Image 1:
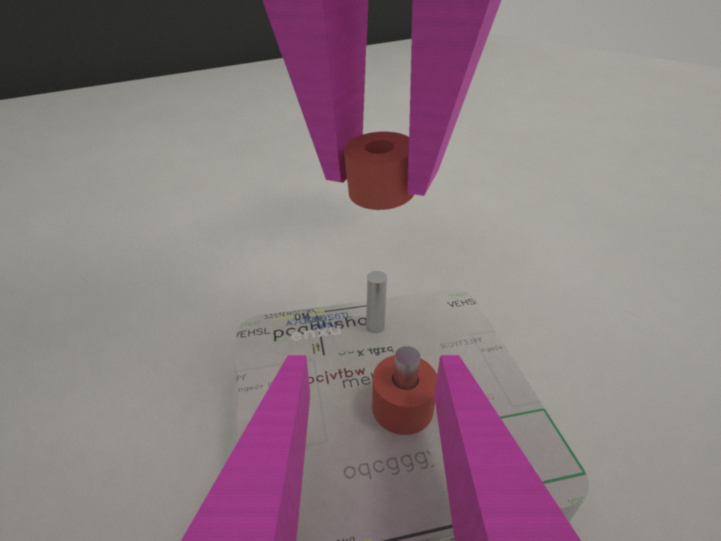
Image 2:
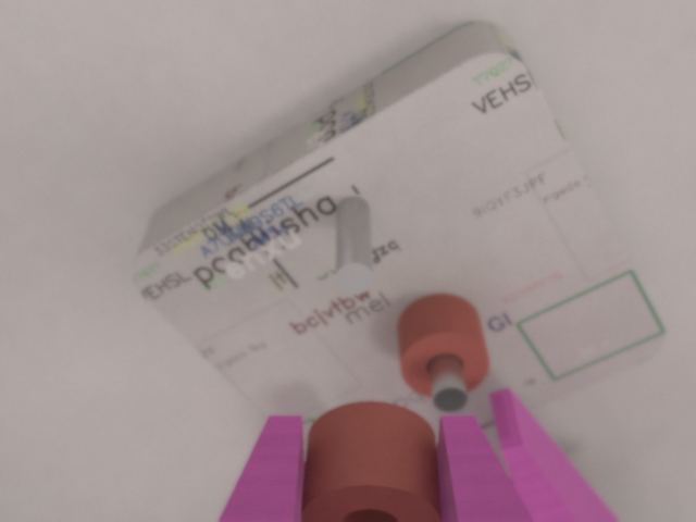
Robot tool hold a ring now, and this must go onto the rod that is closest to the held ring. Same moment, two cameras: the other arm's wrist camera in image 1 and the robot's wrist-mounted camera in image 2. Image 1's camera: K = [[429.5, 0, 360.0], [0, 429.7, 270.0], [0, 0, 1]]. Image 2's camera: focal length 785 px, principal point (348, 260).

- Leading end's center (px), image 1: (381, 191)
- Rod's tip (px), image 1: (376, 276)
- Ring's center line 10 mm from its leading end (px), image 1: (380, 156)
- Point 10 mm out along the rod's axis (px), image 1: (377, 250)
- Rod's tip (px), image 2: (354, 279)
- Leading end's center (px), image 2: (371, 440)
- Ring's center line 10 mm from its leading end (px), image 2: (370, 507)
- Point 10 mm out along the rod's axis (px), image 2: (355, 317)
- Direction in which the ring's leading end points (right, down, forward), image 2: [0.04, -0.66, 0.75]
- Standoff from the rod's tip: 31 mm
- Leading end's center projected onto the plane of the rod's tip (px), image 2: (365, 298)
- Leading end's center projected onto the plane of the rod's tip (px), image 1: (378, 285)
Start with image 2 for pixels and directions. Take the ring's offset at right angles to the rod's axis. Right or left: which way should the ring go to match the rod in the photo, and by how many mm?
Left, 2 mm
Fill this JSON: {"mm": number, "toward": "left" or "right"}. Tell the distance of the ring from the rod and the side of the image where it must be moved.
{"mm": 2, "toward": "left"}
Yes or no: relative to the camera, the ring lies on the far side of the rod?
Yes
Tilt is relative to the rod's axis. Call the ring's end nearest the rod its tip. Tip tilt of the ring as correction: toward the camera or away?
As correction, the tip should be tilted 6° away from the camera.
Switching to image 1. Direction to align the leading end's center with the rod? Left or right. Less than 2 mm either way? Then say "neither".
neither
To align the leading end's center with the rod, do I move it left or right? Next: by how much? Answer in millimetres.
Left, 1 mm
